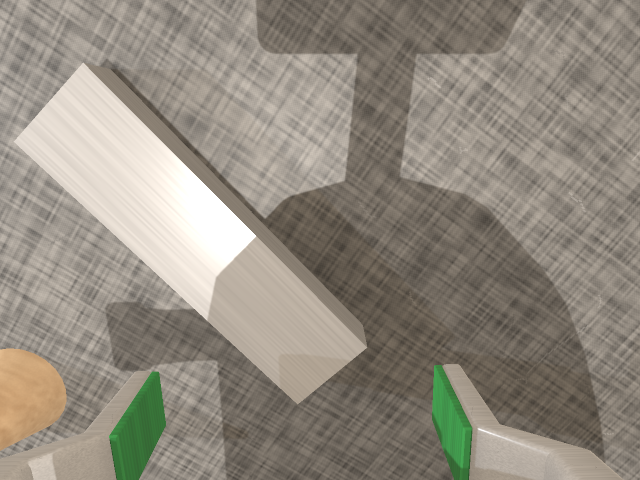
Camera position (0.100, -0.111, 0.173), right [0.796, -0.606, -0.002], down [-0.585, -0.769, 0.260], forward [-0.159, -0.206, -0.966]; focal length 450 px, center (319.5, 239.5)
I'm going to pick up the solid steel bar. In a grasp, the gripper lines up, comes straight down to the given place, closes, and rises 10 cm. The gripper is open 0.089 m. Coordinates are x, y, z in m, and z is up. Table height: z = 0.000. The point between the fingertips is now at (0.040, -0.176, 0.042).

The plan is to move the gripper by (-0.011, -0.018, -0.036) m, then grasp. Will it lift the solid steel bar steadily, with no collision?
No

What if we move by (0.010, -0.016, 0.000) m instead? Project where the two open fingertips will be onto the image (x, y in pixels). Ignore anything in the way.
(217, 415) and (483, 410)

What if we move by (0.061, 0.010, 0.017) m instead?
(284, 289) and (619, 281)
